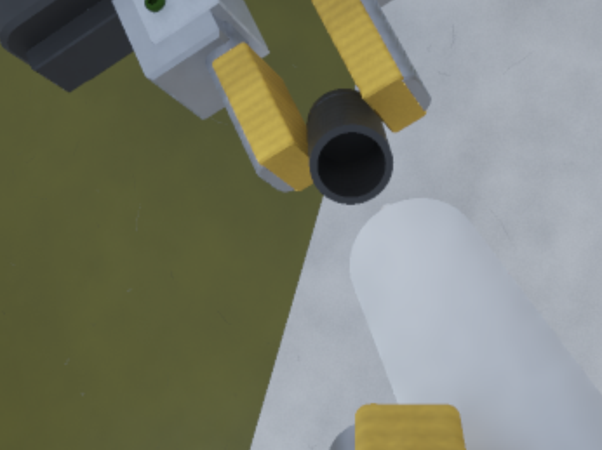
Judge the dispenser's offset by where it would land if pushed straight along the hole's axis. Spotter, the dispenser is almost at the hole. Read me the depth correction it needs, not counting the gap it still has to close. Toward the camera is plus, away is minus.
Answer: -1.0 mm

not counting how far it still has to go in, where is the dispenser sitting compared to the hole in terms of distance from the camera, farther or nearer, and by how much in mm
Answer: nearer, 1.0 mm

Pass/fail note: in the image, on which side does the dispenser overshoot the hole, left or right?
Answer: Right

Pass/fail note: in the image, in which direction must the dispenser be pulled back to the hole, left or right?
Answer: Left

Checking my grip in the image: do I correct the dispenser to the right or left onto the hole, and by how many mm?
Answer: Left, 4.4 mm

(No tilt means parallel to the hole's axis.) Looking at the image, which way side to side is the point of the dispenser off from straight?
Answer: Left

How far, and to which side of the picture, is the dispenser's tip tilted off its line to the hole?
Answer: 5.5° to the left
